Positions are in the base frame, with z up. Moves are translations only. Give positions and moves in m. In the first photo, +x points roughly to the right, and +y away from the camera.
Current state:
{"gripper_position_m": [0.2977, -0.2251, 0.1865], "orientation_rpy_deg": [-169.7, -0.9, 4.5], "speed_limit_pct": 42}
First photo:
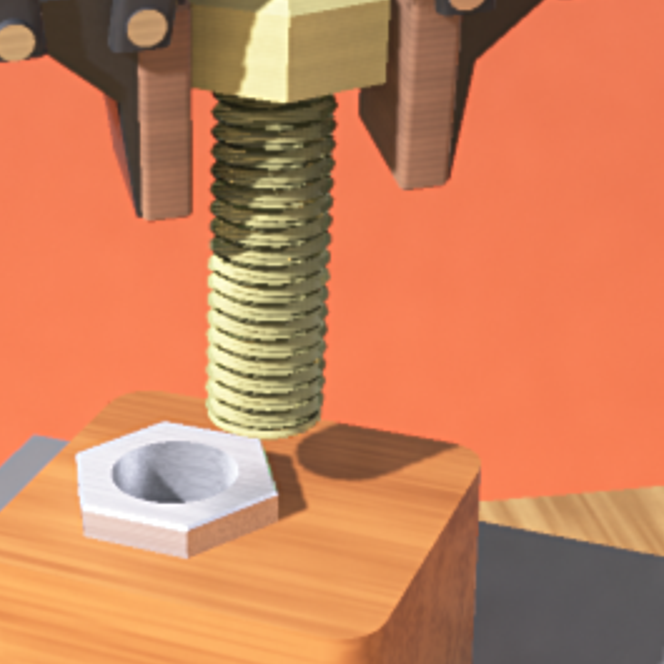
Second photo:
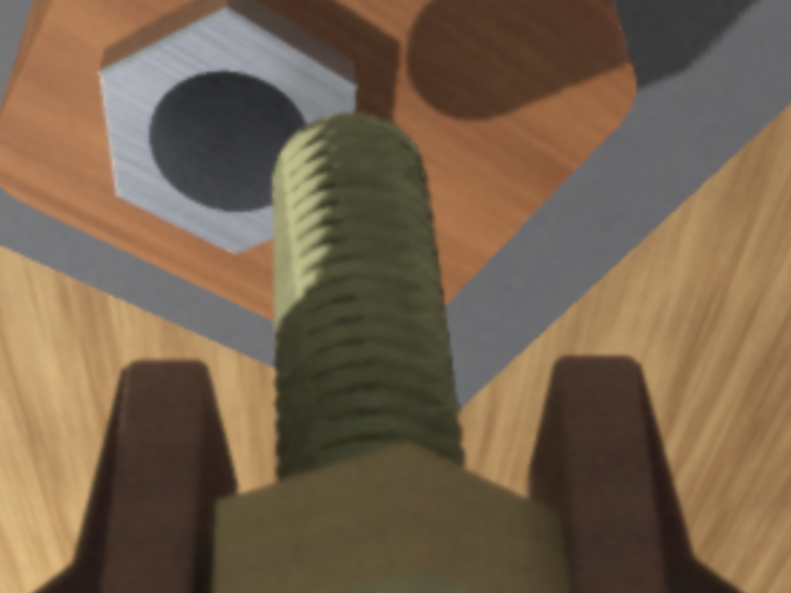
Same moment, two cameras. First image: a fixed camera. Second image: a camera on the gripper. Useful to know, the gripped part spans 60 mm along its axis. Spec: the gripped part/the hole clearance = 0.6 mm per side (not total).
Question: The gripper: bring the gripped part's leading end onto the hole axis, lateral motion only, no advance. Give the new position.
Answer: [0.2851, -0.2268, 0.1865]
